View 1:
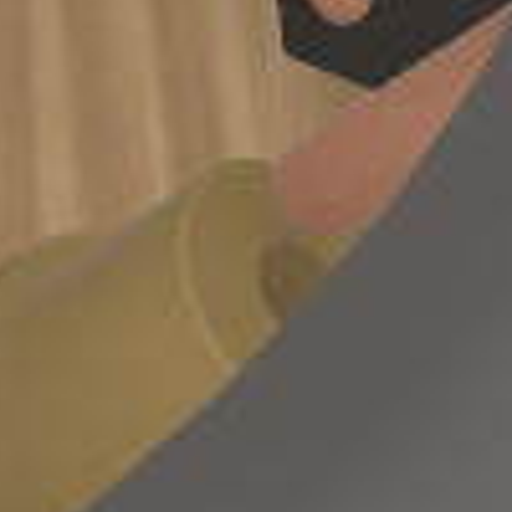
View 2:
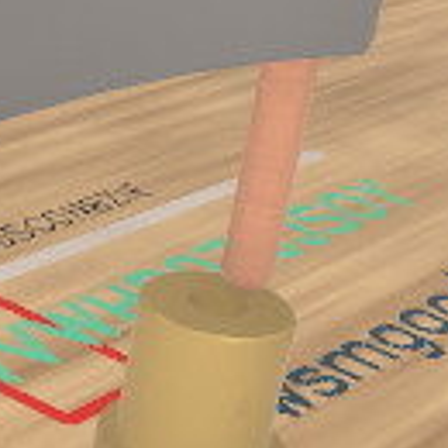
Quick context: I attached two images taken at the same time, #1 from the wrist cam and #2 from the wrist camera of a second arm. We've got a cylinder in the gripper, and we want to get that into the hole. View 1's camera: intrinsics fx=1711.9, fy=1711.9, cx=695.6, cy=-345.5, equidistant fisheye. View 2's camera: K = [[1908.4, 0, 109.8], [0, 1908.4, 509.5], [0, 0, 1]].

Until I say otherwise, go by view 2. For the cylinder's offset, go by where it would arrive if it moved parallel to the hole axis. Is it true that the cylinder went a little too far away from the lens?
Yes
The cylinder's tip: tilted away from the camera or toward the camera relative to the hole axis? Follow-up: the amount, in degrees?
0 degrees
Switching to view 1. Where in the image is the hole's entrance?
(301, 291)
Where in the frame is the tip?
(288, 208)
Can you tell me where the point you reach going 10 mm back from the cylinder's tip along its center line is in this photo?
(408, 133)
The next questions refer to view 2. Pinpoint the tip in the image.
(243, 289)
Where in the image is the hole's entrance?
(218, 303)
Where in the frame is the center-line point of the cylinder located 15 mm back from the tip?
(270, 159)
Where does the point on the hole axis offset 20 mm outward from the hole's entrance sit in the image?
(254, 125)
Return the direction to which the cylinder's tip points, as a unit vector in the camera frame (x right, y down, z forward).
[-0.15, 0.85, 0.50]
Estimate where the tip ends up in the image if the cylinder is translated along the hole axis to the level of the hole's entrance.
(243, 290)
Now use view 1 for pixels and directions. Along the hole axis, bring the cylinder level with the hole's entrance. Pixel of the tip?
(287, 209)
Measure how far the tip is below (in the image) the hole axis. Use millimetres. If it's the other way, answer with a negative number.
-4.5
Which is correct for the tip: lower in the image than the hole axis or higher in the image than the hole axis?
higher
